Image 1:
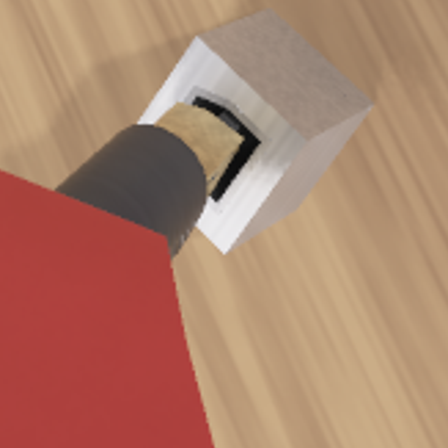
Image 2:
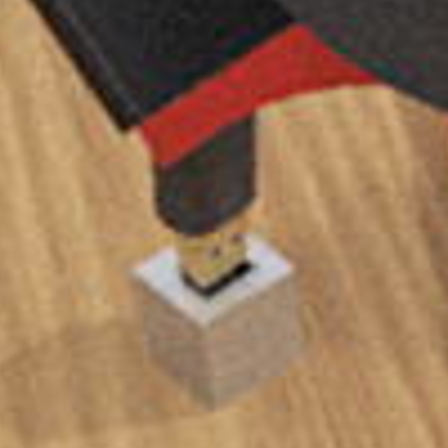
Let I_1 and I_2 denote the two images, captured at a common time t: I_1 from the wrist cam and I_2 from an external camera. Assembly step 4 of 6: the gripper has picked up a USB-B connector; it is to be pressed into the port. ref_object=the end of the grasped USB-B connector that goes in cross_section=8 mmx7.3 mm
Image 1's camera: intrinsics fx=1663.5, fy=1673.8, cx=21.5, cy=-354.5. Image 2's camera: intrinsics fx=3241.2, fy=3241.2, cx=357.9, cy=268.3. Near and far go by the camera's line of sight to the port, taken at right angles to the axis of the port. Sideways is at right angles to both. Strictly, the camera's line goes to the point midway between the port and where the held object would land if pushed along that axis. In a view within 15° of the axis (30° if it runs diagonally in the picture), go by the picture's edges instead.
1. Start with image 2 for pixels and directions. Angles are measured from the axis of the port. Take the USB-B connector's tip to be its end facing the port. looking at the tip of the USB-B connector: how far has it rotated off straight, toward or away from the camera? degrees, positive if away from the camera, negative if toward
+9°

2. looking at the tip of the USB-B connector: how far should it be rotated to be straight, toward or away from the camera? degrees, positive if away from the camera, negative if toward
-9°

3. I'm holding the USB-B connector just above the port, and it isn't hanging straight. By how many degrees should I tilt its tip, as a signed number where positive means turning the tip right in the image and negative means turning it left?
4°

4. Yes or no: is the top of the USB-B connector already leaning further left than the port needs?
no

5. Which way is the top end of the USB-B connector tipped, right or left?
It's tipped right.
